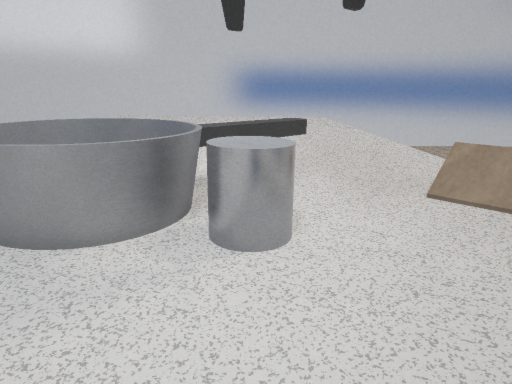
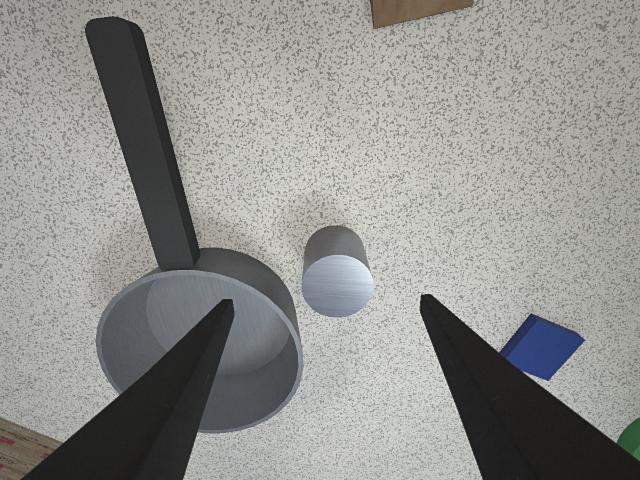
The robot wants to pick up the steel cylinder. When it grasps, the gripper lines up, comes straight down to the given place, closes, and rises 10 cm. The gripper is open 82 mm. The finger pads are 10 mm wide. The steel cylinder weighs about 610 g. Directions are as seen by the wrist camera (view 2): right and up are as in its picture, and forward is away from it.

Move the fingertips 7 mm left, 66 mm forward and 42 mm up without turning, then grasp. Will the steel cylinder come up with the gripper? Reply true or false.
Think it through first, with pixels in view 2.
Open fingertips: (248, 220) and (379, 216)
Their height above the table: 32 mm
Way in: clear.
Between the pads: nothing. They close 12 mm to the side of it.
Answer: false
